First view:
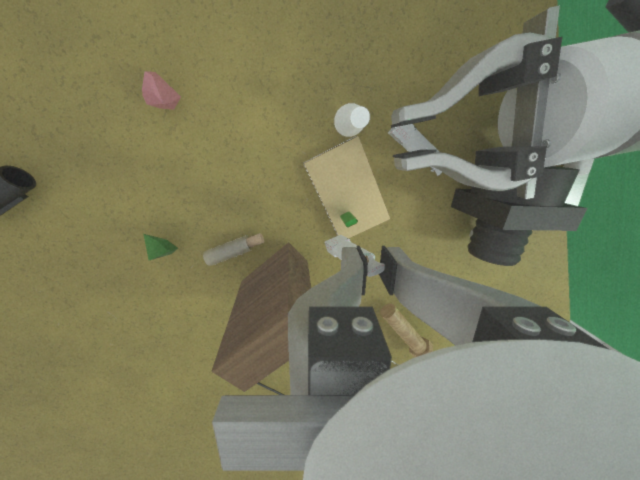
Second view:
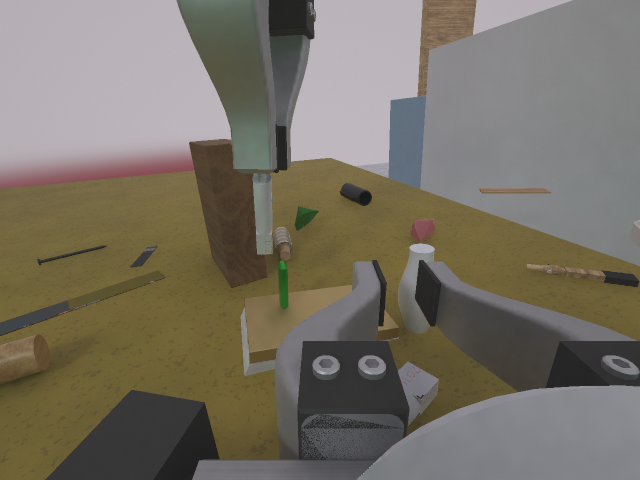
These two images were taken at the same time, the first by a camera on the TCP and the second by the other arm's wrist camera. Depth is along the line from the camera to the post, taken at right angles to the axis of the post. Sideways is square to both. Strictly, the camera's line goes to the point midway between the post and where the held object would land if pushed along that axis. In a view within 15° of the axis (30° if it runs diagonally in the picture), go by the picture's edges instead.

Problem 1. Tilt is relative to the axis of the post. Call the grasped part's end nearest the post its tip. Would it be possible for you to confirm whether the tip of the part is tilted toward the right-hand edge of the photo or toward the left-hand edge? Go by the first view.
It is tilted toward the left-hand edge.
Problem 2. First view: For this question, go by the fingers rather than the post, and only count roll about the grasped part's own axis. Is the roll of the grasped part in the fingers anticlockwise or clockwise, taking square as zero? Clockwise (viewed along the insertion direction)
Anticlockwise
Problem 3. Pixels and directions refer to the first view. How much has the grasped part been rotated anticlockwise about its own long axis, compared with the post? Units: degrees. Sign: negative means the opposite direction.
-8.1
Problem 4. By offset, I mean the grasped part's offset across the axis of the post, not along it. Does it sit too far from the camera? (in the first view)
Yes.
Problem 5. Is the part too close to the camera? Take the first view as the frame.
No.
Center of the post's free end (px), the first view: (351, 223)
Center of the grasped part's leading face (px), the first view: (334, 243)
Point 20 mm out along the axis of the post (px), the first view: (358, 232)
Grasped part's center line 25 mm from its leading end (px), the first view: (350, 253)
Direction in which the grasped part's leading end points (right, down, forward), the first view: [-0.31, -0.20, 0.93]
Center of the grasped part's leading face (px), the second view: (265, 246)
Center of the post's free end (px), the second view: (282, 263)
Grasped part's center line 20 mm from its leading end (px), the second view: (263, 215)
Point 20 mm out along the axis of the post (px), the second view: (281, 226)
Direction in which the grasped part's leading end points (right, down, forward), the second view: [-0.07, 0.81, 0.59]
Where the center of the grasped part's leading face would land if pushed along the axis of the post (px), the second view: (265, 251)
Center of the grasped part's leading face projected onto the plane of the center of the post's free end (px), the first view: (333, 241)
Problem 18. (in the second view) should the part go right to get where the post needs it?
yes
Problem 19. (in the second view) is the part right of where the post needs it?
no
